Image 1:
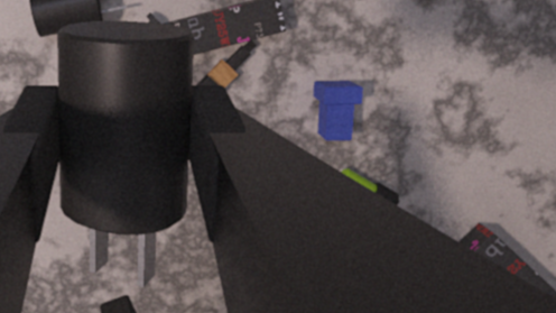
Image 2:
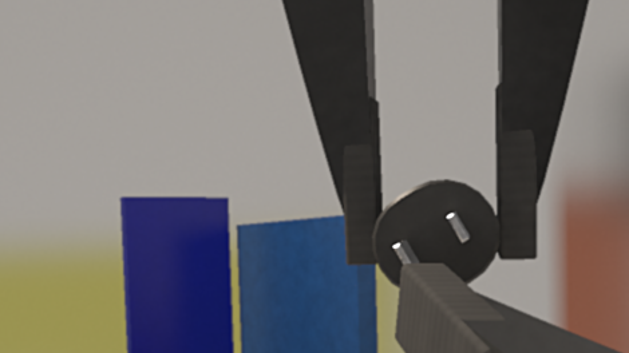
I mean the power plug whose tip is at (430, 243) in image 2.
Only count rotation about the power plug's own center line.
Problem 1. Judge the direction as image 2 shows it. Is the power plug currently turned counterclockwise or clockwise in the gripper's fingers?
Counterclockwise
